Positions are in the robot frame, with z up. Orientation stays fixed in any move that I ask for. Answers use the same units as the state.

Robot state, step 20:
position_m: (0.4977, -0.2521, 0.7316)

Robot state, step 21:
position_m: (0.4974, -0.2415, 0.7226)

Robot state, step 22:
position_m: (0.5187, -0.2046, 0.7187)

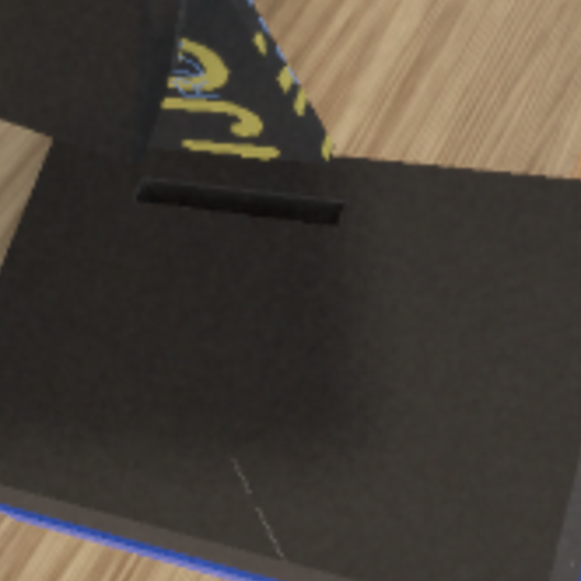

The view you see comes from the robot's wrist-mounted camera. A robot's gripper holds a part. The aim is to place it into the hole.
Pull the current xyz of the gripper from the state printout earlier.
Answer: (0.5187, -0.2046, 0.7187)
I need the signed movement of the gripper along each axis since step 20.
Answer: (0.0210, 0.0475, -0.0129)
